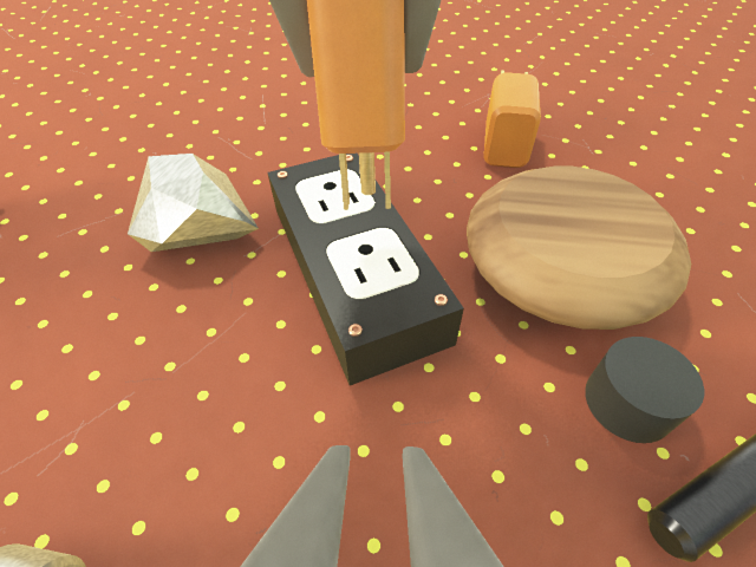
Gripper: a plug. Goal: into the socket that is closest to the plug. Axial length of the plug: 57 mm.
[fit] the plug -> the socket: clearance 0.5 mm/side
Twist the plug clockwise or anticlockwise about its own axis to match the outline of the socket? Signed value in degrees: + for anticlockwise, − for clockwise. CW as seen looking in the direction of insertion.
23
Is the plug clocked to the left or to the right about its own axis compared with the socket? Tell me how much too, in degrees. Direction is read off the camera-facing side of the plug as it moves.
left, 23 degrees
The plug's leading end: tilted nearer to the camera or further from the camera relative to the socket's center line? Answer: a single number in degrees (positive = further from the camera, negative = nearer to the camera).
-18
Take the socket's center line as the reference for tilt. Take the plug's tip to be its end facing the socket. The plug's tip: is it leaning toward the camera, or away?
toward
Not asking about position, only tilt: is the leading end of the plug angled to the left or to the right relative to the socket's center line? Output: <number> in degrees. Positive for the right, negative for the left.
1
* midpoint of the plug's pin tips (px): (368,199)
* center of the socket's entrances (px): (371,260)
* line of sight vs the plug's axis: 69 degrees
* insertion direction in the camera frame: [0.01, 0.65, 0.76]
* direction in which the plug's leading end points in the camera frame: [0.04, 0.85, 0.52]
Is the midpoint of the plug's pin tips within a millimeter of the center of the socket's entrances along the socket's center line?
no
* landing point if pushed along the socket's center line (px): (370,255)
